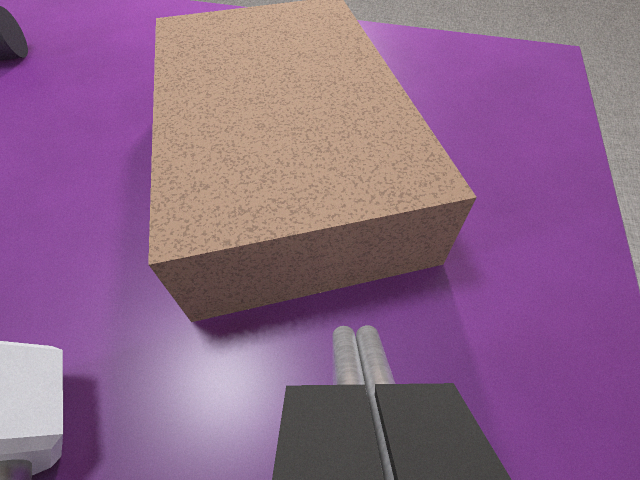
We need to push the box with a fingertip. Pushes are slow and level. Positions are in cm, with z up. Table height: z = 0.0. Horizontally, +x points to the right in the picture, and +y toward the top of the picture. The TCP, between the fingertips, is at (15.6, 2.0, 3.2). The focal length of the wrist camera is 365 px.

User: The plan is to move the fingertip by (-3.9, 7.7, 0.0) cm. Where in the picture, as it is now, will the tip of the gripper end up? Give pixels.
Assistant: (257, 182)

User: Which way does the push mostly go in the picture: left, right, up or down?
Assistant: up

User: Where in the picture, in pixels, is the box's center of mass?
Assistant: (281, 125)

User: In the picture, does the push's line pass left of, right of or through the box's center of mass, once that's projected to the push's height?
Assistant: Left of it

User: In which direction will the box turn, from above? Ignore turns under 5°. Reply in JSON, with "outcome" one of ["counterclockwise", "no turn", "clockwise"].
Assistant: {"outcome": "clockwise"}
